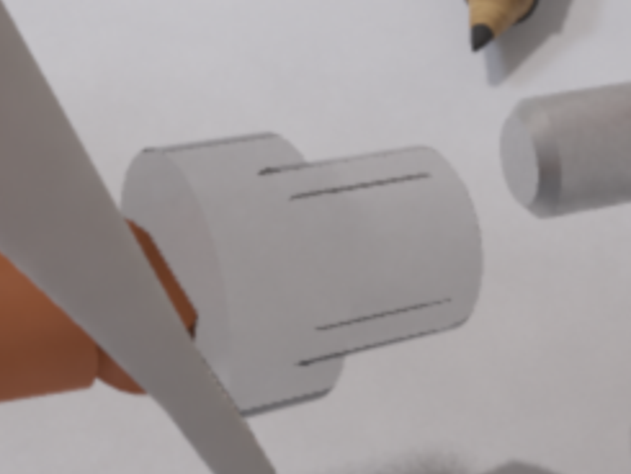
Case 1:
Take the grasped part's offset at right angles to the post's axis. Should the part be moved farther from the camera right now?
Yes
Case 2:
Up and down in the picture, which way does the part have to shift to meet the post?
Up
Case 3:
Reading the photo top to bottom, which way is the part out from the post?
Toward the bottom
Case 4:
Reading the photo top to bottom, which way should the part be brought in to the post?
Toward the top
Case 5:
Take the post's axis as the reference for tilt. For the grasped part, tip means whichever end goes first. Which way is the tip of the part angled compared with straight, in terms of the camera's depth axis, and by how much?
Away from the camera, 10.5°
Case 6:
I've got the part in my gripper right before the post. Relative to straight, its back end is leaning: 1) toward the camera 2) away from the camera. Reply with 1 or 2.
1
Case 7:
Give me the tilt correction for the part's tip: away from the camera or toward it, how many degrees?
Toward the camera, 10.5°
